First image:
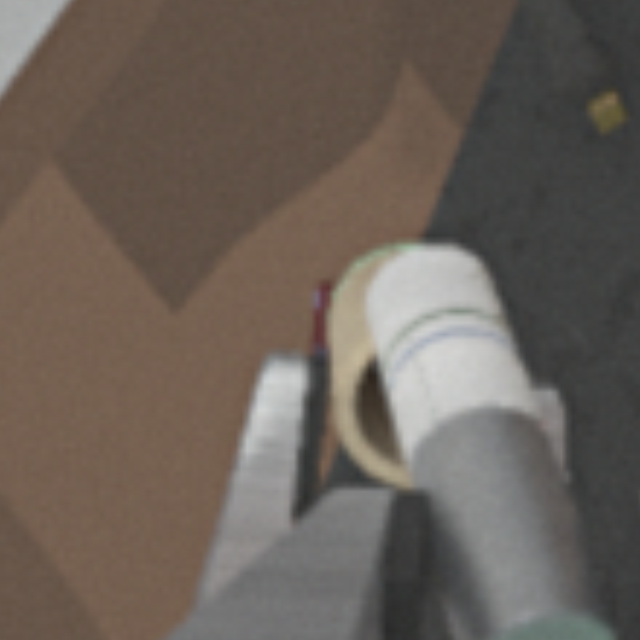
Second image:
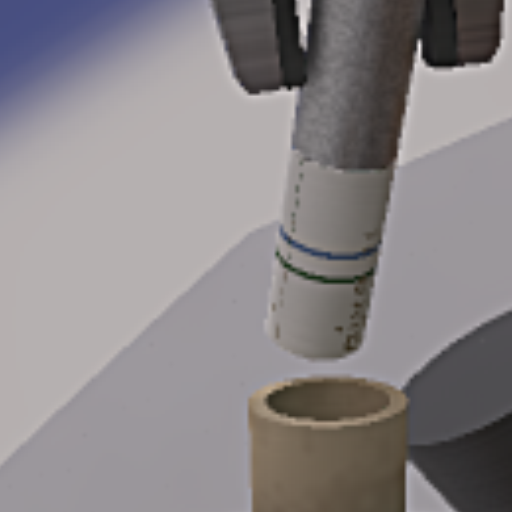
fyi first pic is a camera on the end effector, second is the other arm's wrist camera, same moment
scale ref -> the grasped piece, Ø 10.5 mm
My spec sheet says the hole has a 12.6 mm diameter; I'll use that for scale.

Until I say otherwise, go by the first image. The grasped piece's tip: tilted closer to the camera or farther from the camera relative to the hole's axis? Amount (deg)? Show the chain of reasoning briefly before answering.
Tip at [428, 297]
30 mm back along its center line: [503, 531]
If it were straight, that would be at [459, 409]
The difference has a component of 138.9 px farther from the camera
At about 13.74 px/mm, that's 138.9 / 13.74 = 10.1 mm
Its back end leans asin(10.1 / 30) = 20° that way, so its tip points closer to the camera
Final answer: closer, 20°

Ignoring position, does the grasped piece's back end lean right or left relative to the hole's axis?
right

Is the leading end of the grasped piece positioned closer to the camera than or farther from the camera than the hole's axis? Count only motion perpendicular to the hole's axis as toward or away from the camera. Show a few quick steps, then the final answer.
The first image: tip at [428, 297], hole at [426, 402]
The second image: tip at [314, 334], hole at [327, 399]
Let g be the gap along the axis, d the offset away from the first image's camera, and s the offset to the right in the first image
s ≈ 2.3 mm
In the first image it looks -8.4 mm out along the axis: 0.31 g + 0.95 d - 0.02 s = -8.4
In the second image it looks 7.0 mm out along the axis: 0.95 g - 0.3 d + 0.11 s = 7.0
Solving: g = 3.9 mm, d = -10.1 mm
Final answer: closer
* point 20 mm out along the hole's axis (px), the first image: [444, 482]
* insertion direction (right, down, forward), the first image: [-0.10, -0.18, 0.98]
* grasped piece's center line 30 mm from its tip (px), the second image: [356, 73]
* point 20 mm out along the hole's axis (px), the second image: [325, 201]
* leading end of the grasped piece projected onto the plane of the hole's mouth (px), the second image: [314, 369]
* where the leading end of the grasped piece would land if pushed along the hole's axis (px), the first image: [425, 286]
